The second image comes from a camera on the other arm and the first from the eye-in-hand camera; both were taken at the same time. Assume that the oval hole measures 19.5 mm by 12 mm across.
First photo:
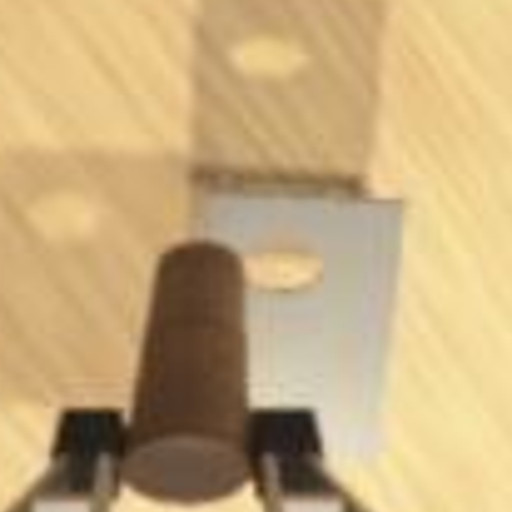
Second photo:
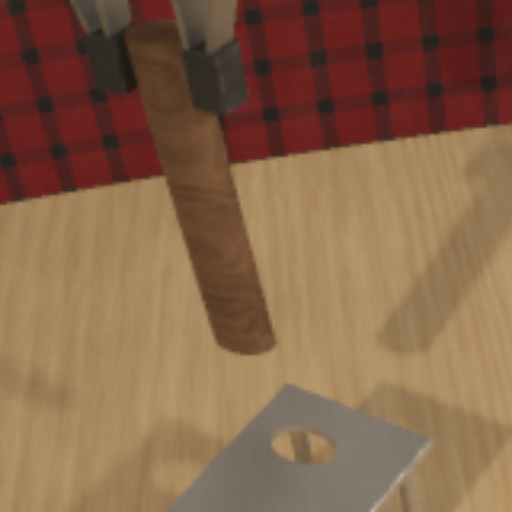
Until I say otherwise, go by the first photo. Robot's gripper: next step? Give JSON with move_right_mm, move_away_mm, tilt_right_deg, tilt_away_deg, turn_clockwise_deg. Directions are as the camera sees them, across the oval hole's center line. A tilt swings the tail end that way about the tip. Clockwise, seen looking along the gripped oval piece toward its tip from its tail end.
{"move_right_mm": 17.4, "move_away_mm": 10.6, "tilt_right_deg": 2, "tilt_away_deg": -1, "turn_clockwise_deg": 2}
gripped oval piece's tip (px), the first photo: [200, 265]
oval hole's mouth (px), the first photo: [281, 267]
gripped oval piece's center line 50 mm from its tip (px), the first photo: [193, 363]
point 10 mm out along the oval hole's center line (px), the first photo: [285, 281]
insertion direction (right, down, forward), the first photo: [0.00, -0.42, 0.91]
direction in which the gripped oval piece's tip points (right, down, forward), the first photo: [0.03, -0.44, 0.90]
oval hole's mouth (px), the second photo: [303, 444]
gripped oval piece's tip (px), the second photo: [244, 339]
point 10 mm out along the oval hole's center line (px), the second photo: [297, 416]
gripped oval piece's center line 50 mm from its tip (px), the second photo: [197, 174]
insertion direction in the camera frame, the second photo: [0.08, 0.74, 0.67]
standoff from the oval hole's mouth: 23 mm
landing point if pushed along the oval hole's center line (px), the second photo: [260, 403]
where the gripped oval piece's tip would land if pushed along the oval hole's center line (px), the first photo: [199, 235]
